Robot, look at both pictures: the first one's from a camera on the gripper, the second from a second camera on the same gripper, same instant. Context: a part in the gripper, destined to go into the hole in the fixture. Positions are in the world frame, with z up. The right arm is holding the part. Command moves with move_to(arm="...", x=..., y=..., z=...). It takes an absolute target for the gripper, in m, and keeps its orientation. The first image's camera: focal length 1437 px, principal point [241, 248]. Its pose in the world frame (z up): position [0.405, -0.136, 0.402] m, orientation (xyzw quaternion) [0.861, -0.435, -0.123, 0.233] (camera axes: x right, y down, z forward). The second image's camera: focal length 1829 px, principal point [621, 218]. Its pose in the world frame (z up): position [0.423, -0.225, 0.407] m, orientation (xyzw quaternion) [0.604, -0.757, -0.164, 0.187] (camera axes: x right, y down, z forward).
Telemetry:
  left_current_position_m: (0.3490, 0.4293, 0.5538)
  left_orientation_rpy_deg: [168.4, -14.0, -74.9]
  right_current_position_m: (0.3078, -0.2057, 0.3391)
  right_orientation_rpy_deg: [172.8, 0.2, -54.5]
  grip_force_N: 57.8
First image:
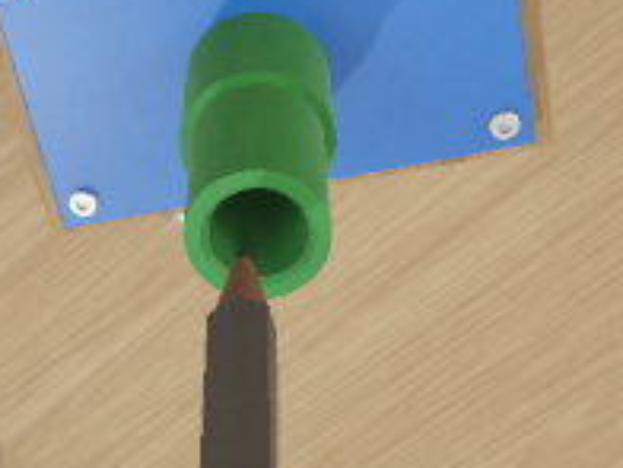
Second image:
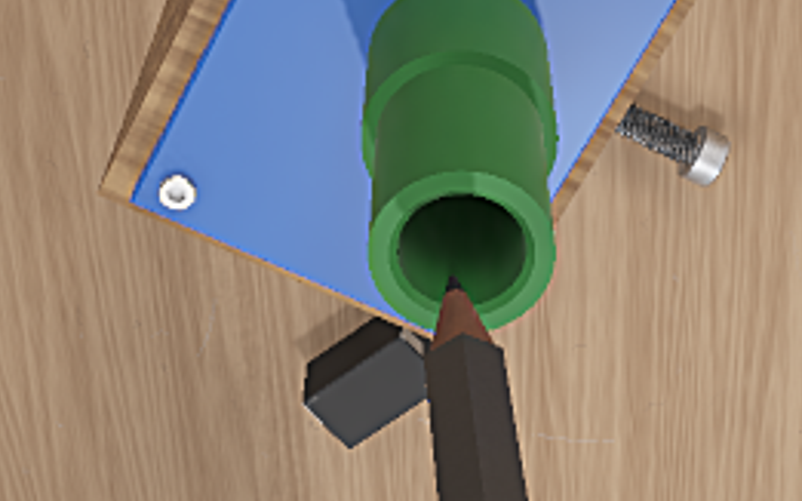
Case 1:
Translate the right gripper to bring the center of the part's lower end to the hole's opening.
move_to(arm="right", x=0.3093, y=-0.2072, z=0.3366)
